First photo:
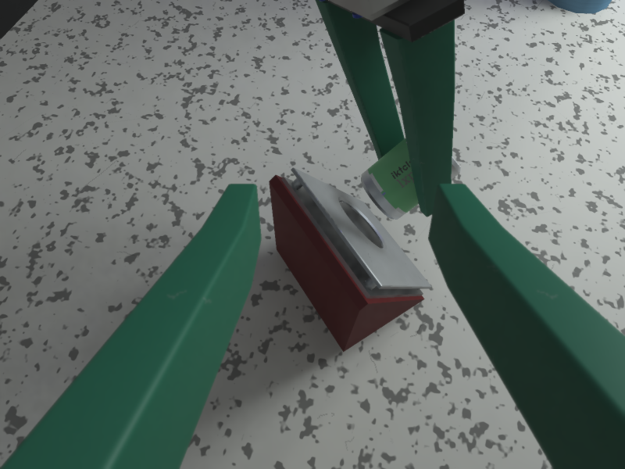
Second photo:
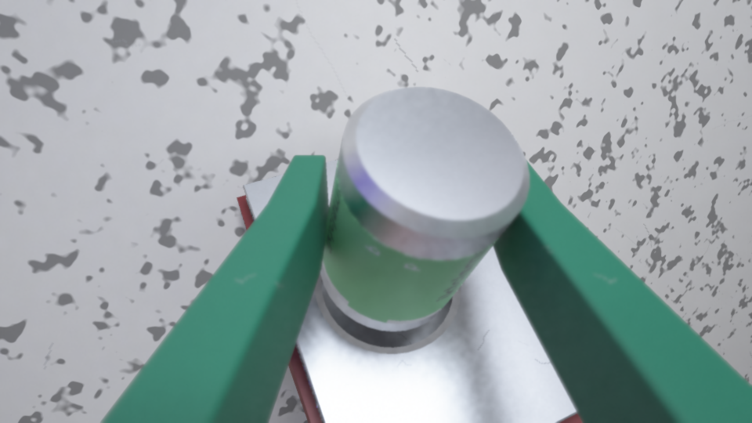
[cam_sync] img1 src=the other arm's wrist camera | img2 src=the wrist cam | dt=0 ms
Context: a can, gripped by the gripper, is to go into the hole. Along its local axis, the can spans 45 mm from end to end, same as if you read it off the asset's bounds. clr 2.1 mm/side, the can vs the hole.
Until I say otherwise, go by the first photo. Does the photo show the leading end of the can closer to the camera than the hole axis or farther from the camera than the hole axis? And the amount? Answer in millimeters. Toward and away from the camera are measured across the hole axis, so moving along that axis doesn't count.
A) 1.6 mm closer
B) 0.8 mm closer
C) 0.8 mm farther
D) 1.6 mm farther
A
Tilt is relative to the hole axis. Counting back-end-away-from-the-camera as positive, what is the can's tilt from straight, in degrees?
-4 degrees
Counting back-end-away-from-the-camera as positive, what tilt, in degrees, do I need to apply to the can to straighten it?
4 degrees
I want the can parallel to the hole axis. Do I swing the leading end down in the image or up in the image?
Down
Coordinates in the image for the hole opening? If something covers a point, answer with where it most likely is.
(362, 222)
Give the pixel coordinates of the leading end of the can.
(377, 198)
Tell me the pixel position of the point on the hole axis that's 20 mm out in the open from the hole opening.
(388, 199)
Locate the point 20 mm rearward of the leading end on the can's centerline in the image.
(405, 176)
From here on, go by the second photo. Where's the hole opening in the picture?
(388, 280)
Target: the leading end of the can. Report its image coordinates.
(386, 268)
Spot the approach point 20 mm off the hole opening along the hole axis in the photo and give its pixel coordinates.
(396, 245)
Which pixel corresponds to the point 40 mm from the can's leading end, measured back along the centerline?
(432, 166)
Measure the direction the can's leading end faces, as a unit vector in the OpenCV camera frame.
[-0.19, 0.55, 0.82]
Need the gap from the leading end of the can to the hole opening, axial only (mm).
15.9 mm
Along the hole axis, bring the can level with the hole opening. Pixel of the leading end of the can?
(380, 295)
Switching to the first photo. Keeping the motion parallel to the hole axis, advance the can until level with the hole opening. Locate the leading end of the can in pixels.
(356, 217)
